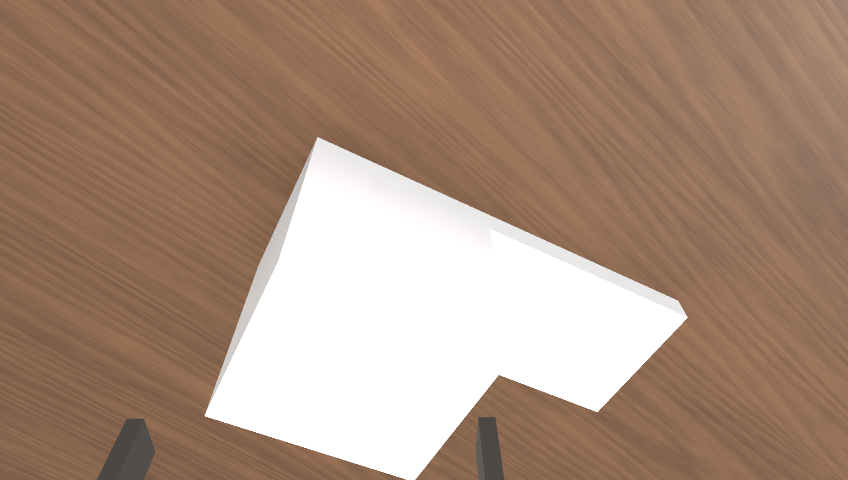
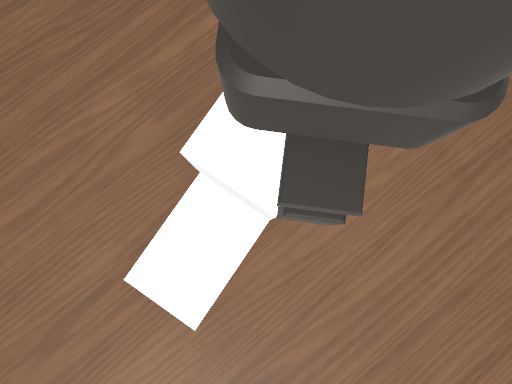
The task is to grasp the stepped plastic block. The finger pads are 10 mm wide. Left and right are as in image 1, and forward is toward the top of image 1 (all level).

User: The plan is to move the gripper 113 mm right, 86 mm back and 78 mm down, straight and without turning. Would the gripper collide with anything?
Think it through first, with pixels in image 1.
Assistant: Path of the gripper's tip: (314, 431) to (649, 419)
Height above the table: 100 mm to 23 mm
After 61 mm, a finger hits the stepped plastic block at (357, 416).
Answer: Yes
